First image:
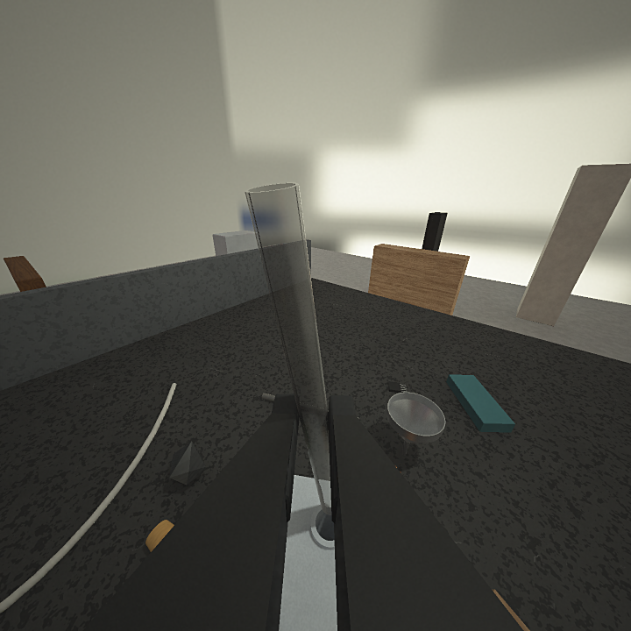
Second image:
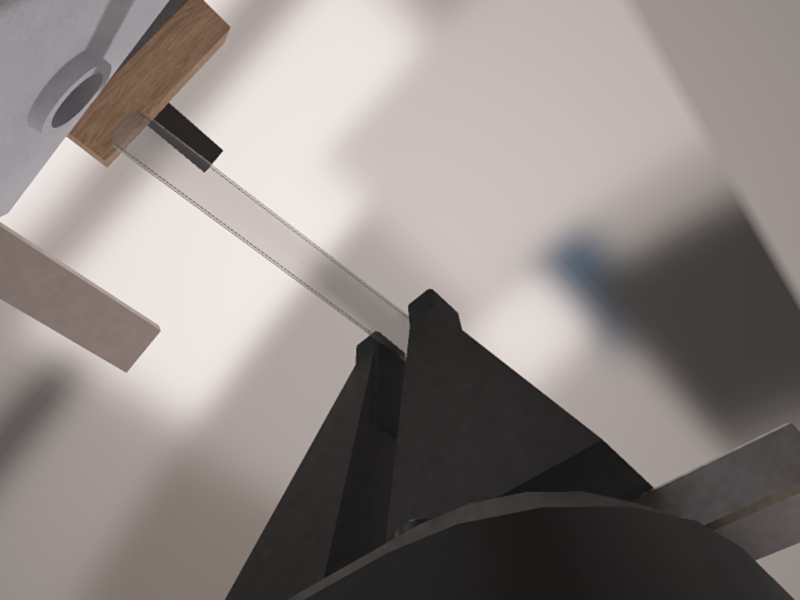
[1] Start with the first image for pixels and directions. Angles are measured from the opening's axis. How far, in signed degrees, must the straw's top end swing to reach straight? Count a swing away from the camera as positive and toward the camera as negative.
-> +9°
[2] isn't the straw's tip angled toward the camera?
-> no
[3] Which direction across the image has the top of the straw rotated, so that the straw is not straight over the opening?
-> Left
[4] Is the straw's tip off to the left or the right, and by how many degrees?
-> The right, 6°
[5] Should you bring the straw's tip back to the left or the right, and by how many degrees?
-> The left, 6°
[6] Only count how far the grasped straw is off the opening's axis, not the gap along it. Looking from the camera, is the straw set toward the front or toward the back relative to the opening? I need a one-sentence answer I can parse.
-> It is set toward the back.
